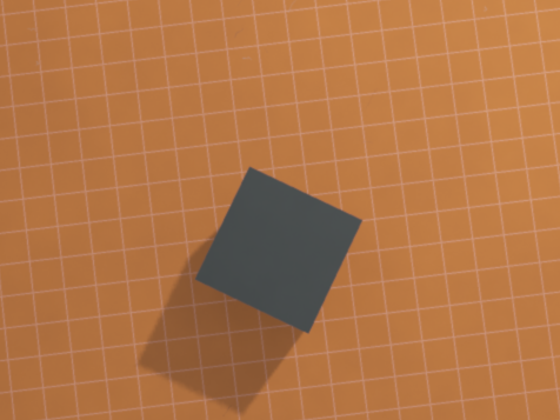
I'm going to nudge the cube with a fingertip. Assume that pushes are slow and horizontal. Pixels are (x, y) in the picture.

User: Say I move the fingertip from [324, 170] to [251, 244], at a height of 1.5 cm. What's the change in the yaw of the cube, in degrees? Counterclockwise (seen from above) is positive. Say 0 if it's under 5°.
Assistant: 35
